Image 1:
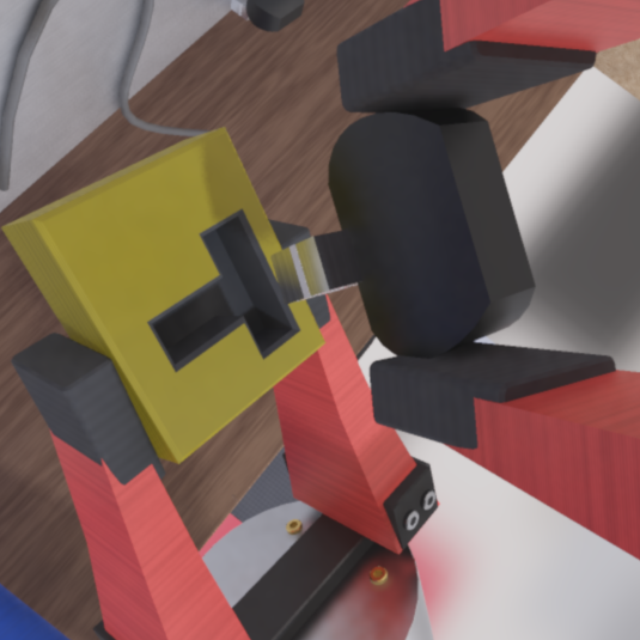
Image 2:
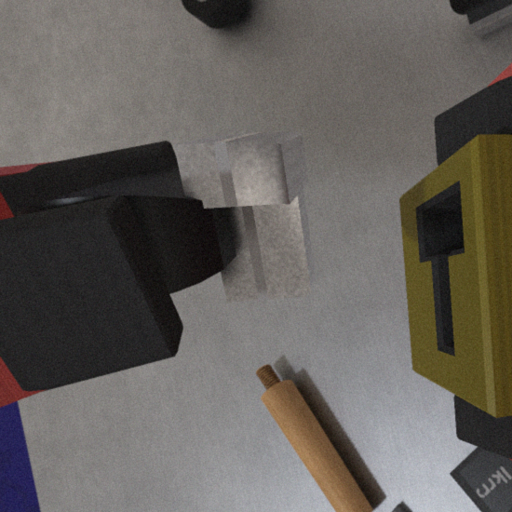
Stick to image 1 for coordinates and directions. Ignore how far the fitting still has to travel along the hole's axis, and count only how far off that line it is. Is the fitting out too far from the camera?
Yes
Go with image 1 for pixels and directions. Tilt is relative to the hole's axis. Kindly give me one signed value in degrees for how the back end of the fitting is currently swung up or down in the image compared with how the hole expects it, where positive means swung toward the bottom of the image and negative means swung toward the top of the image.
-10°
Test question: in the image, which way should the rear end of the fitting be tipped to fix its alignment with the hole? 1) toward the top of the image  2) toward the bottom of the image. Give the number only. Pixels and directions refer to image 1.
2
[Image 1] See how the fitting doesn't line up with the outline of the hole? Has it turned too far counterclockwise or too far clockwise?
clockwise
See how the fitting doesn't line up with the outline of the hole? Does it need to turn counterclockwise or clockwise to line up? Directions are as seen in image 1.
counterclockwise
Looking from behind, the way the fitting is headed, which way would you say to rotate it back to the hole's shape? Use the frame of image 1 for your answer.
Counterclockwise.
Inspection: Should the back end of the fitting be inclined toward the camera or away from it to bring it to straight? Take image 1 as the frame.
The back end should be inclined 6° away from the camera.
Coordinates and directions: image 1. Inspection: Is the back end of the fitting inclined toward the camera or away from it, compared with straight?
The back end is inclined 6° toward the camera.
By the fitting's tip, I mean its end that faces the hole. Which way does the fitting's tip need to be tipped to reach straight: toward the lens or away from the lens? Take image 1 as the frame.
Toward the lens, by 6°.
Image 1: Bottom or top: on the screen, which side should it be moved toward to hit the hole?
bottom
